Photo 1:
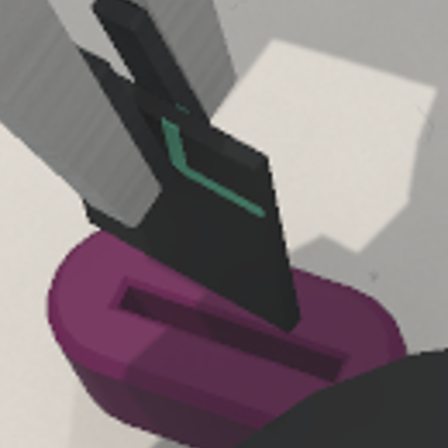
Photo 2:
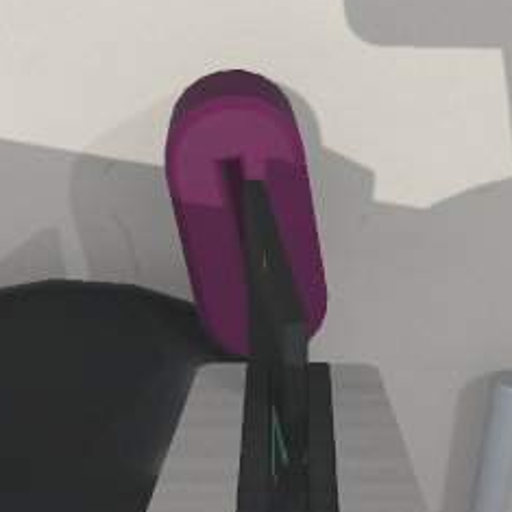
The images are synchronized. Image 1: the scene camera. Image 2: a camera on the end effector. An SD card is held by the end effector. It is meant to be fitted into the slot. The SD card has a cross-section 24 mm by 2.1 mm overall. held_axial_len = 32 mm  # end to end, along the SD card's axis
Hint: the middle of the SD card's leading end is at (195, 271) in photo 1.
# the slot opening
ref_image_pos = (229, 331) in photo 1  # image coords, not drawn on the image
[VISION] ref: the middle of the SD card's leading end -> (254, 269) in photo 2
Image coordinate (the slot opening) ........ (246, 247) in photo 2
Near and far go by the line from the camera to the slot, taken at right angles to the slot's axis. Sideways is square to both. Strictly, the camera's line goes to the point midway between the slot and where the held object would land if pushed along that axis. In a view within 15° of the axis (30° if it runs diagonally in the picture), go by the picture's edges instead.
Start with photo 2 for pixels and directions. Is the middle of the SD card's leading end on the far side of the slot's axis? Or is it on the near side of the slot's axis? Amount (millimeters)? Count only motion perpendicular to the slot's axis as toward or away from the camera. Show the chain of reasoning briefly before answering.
Photo 2: leading end at (254, 269), slot at (246, 247)
Photo 1: leading end at (195, 271), slot at (229, 331)
Let g be the gap along the axis, d the offset away from photo 2's camera, and s the offset to the right in photo 2
s ≈ 0.8 mm
In photo 2 it looks 2.7 mm out along the axis: 0.42 g + 0.91 d - 0.01 s = 2.7
In photo 1 it looks 6.8 mm out along the axis: 0.47 g - 0.71 d + 0.52 s = 6.8
Solving: g = 10.7 mm, d = -1.9 mm
Answer: Near side, 1.9 mm

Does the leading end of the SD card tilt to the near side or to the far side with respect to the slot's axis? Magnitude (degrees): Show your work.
Leading end at (254, 269)
30 mm back along its center line: (292, 421)
If it were straight, that would be at (266, 409)
The difference has a component of 14.3 px to the far side
At about 8.69 px/mm, that's 14.3 / 8.69 = 1.6 mm
Its back end leans asin(1.6 / 30) = 3° that way, so its leading end points to the near side
Answer: Near side, 3 deg

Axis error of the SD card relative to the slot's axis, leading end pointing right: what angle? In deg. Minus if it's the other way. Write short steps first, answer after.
Leading end at (254, 269)
30 mm back along its center line: (292, 421)
If it were straight, that would be at (266, 409)
The difference has a component of 24.9 px right
At about 10.69 px/mm, that's 24.9 / 10.69 = 2.3 mm
Its back end leans asin(2.3 / 30) = 4° that way, so its leading end points left
Answer: -4

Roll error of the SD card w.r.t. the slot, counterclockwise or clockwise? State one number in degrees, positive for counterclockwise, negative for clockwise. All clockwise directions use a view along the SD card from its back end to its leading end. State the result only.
-9
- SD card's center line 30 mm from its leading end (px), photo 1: (153, 113)
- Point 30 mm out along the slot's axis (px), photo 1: (163, 195)
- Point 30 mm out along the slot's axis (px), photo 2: (255, 367)
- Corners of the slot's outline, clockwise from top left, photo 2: (218, 163), (239, 159), (272, 325), (252, 328)
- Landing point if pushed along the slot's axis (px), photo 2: (251, 233)
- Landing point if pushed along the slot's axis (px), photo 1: (217, 317)
